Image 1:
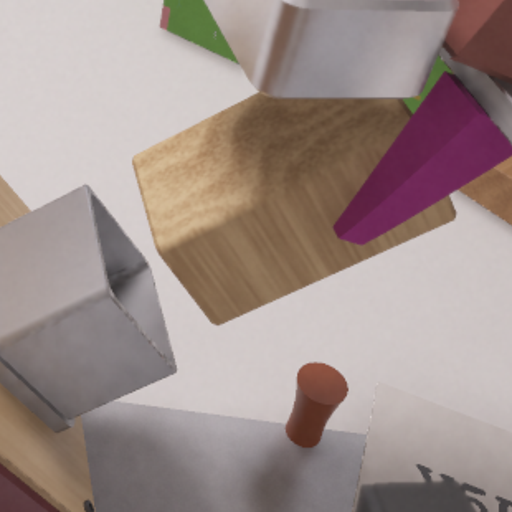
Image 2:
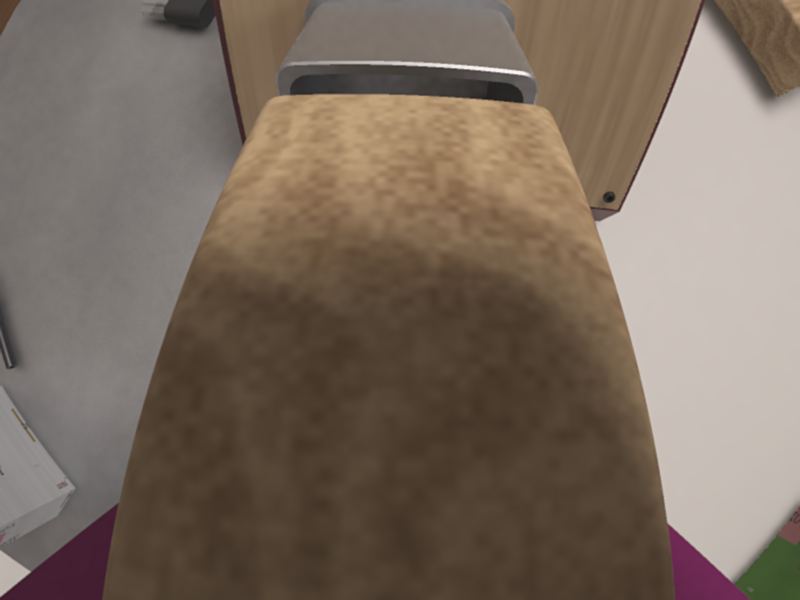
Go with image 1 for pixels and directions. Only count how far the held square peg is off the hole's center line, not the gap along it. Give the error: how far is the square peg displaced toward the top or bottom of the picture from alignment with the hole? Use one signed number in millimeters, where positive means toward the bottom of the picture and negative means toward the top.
-3.9 mm
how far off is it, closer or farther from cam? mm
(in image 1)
closer, 3.5 mm
